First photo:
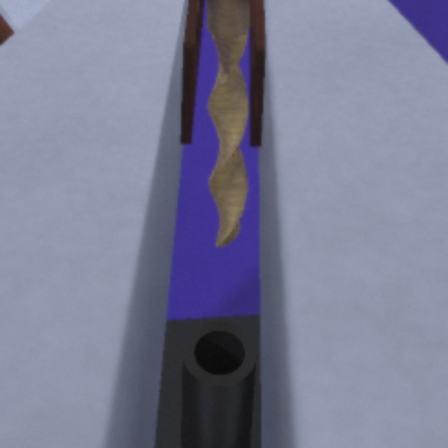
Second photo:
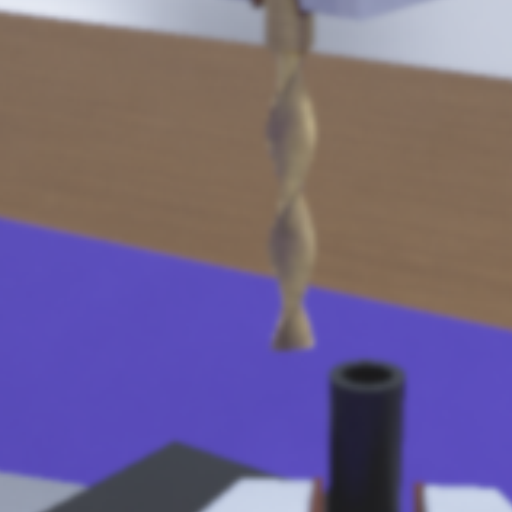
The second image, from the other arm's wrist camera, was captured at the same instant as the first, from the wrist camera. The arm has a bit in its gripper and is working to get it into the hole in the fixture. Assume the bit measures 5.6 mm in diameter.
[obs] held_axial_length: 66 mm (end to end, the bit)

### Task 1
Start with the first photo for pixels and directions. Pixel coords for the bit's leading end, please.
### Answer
(228, 234)
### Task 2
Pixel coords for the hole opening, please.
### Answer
(219, 352)
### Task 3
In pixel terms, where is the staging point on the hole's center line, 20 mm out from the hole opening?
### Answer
(223, 251)
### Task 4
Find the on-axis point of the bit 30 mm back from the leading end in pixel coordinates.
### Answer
(228, 68)
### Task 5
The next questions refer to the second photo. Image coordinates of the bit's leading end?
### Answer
(291, 346)
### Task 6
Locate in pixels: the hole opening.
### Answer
(367, 374)
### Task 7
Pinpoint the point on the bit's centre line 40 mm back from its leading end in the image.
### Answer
(289, 16)
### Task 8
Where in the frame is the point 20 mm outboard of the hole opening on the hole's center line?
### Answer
(370, 228)
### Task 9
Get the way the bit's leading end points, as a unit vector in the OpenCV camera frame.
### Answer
[-0.01, 0.88, 0.48]
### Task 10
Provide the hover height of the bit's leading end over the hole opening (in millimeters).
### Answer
8 mm
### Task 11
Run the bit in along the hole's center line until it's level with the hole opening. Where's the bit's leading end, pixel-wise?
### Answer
(291, 405)
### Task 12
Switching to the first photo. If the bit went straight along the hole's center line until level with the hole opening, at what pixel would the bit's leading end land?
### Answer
(226, 272)
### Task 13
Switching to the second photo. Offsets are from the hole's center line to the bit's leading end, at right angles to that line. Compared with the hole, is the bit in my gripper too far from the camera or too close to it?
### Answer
It's too close to the camera.
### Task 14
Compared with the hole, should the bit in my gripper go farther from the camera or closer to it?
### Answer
It should go farther from the camera.
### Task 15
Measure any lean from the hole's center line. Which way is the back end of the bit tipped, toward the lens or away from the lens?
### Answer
Toward the lens
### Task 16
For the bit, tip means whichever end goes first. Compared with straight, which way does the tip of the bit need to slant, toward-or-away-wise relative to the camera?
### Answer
Toward the camera
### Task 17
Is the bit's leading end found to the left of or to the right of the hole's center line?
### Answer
left
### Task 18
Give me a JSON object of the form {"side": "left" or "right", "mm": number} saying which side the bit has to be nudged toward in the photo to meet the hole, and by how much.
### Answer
{"side": "right", "mm": 10}
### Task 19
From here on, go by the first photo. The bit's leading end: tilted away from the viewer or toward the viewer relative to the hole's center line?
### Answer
toward
